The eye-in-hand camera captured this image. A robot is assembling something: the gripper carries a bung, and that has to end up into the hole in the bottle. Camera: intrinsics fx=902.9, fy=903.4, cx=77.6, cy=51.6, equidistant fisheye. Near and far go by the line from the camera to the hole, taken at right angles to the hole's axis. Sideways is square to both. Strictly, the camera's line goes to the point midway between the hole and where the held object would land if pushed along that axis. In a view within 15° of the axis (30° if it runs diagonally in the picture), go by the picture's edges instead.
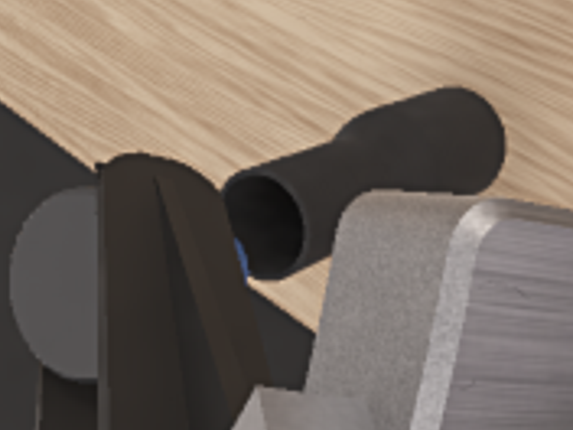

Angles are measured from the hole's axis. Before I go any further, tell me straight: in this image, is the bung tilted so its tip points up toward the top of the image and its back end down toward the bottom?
No
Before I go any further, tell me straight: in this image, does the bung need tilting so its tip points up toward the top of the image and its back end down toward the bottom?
Yes
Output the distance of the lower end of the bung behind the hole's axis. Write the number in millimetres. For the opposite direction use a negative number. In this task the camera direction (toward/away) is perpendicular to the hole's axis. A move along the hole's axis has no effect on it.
-4
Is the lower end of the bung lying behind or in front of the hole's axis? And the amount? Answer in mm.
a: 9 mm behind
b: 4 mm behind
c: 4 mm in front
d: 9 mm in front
c
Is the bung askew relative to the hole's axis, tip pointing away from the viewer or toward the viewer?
Away
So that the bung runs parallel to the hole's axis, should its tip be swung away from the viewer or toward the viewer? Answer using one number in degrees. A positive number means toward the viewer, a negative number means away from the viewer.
12.4
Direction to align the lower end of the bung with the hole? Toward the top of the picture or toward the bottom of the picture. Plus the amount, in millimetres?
5 mm up
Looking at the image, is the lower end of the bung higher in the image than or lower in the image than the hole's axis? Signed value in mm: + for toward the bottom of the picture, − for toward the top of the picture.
5
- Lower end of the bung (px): (205, 271)
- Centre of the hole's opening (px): (260, 225)
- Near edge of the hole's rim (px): (299, 208)
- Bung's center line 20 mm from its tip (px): (150, 278)
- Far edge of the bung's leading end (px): (166, 285)
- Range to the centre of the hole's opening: 21.5 cm
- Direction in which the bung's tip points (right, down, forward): [0.64, 0.13, 0.76]
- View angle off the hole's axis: 39.2 degrees
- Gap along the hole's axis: 28 mm
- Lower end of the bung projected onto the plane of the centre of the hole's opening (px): (281, 239)
